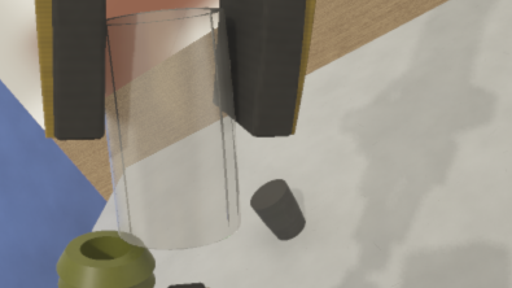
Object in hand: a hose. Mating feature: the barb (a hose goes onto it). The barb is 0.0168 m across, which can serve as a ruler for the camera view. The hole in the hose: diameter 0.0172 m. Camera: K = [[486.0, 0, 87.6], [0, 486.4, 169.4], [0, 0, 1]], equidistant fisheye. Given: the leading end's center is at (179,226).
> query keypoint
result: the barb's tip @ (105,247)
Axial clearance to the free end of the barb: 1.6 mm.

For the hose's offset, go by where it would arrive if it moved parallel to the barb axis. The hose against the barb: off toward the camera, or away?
away

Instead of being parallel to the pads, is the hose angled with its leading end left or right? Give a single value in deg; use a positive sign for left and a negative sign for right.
-7

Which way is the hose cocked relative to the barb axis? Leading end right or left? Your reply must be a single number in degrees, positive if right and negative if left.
4

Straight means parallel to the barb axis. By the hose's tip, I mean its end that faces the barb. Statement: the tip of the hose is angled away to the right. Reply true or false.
true

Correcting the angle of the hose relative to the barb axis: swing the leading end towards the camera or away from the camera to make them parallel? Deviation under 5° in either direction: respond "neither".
away

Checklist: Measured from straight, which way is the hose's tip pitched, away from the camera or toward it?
The tip is pitched 6° toward the camera.
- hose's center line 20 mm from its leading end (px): (168,109)
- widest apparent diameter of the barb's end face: 79 px
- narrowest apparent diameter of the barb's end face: 37 px
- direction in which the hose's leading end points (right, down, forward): [0.13, 0.97, 0.21]
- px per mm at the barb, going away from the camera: 2.9
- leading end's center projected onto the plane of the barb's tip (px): (179,234)
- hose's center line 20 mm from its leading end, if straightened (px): (179,111)
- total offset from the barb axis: 13.3 mm
